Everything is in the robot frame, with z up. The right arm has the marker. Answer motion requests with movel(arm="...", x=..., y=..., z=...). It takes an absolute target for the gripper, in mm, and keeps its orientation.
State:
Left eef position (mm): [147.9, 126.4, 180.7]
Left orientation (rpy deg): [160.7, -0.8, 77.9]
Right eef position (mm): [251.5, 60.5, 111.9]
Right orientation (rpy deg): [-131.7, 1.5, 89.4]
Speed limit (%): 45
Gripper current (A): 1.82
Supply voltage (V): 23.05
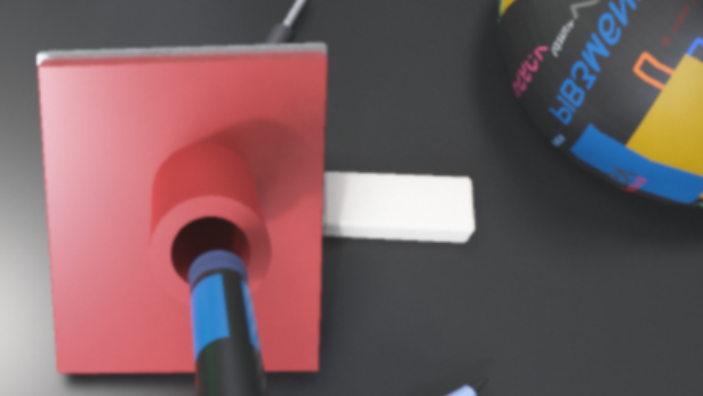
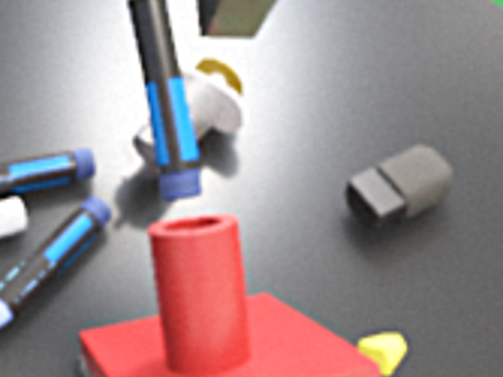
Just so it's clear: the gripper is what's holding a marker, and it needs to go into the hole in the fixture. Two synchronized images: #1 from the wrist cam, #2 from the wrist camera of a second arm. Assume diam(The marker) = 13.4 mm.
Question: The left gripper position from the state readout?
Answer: [147.9, 126.4, 180.7]
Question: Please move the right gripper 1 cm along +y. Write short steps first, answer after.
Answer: Now at [251.5, 60.5, 111.9]
Move by [0.0, 10.0, 0.0]
x: 251.5 + 0.0 = 251.5
y: 60.5 + 10.0 = 70.5
z: 111.9 + 0.0 = 111.9
So: movel(arm="right", x=251.5, y=70.5, z=111.9)
